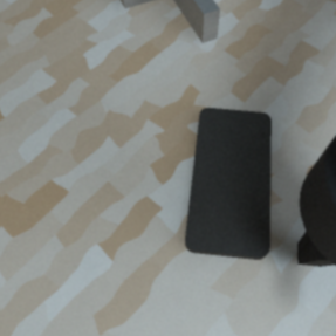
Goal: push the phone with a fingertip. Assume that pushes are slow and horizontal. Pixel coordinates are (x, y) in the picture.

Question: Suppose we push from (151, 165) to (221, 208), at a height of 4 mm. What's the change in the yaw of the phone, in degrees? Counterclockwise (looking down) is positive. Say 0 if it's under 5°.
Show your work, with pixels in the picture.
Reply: In the picture, it goes mostly right.
The center of mass is at (231, 177).
The push's line passes below the center of mass.
Pushing right, below the center of mass, turns it counterclockwise.
Answer: 26
